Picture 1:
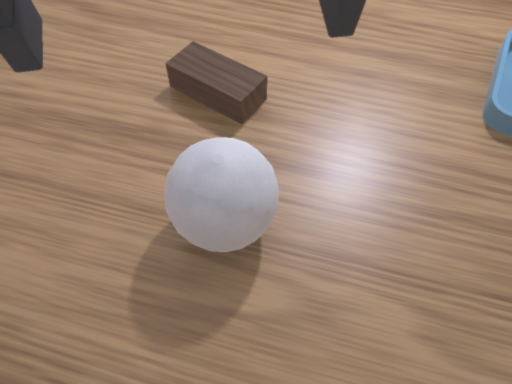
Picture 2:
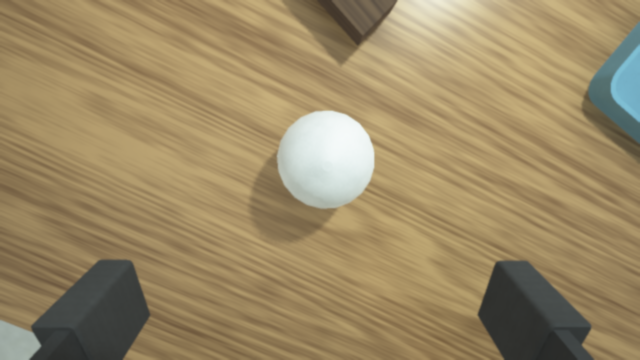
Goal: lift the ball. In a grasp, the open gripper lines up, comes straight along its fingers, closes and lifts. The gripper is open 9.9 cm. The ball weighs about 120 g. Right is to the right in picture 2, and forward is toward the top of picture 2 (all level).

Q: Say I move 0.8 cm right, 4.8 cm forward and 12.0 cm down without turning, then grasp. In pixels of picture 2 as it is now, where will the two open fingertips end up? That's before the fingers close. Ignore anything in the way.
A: [254, 125] and [399, 127]

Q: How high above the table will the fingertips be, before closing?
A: 5.5 cm

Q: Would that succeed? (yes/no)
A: no
